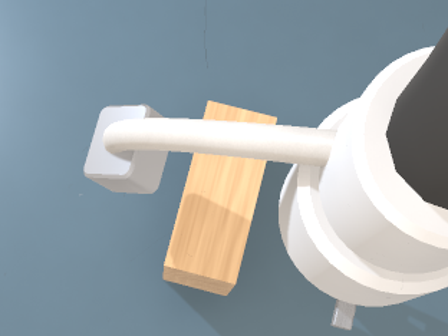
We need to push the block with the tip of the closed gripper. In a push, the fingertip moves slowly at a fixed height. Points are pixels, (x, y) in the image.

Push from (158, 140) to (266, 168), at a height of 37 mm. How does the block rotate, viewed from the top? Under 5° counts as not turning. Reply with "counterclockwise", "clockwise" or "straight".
clockwise
